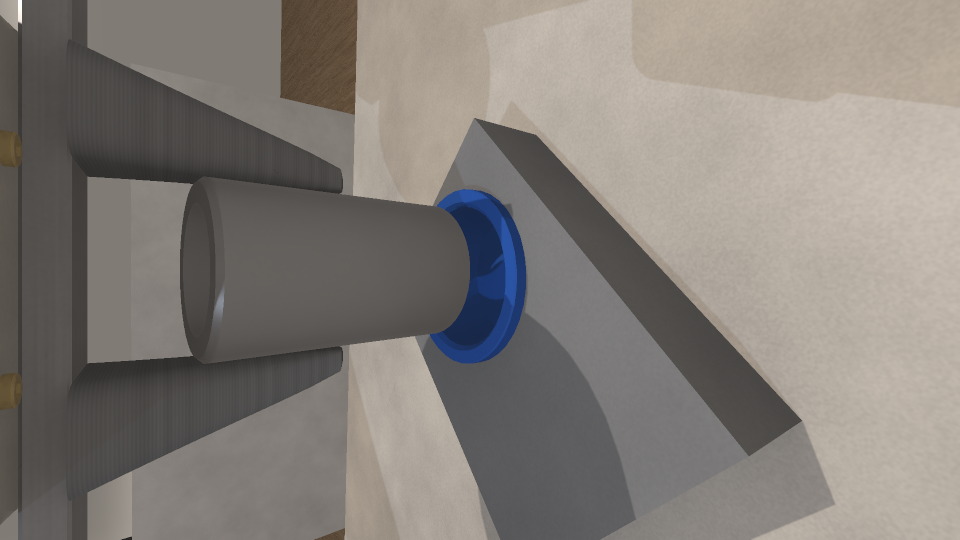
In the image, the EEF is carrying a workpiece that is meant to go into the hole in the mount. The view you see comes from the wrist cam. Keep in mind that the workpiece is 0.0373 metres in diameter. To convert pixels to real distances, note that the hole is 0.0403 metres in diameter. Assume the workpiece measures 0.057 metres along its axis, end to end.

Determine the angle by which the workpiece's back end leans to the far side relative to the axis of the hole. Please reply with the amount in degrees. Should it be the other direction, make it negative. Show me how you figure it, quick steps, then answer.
Tip at (427,269)
50 mm back along its center line: (235,270)
If it were straight, that would be at (230,269)
The difference has a component of 3.5 px to the near side
At about 0.65 px/mm, that's 3.5 / 0.65 = 5.4 mm
Its back end leans asin(5.4 / 50) = 6° that way, so its tip points to the far side
Final answer: -6
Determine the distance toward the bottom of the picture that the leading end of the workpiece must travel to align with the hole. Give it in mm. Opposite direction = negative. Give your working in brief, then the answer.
Tip at (427,269), hole at (457,276)
Gap along the axis ≈ 6.3 mm
Pushed straight in, it lands at (445,269)
Its miss has a component of 6.6 px toward the top of the picture
Scale that way ≈ 3.37 px/mm
Offset = 6.6 / 3.37 = 2.0 mm
Final answer: 2.0
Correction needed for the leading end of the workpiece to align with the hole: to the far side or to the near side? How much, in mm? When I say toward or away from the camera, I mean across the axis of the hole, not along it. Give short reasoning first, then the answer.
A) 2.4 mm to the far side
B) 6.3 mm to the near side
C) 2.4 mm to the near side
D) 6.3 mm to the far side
Tip at (427,269), hole at (457,276)
Gap along the axis ≈ 6.3 mm
Pushed straight in, it lands at (445,269)
Its miss has a component of 11.8 px to the far side
Scale that way ≈ 1.87 px/mm
Offset = 11.8 / 1.87 = 6.3 mm
Final answer: B
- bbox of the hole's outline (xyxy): [423, 206, 501, 346]
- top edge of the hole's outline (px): (457,207)
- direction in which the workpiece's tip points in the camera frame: [0.72, 0.00, 0.69]
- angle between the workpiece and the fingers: 6°
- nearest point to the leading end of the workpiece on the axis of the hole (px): (438,276)
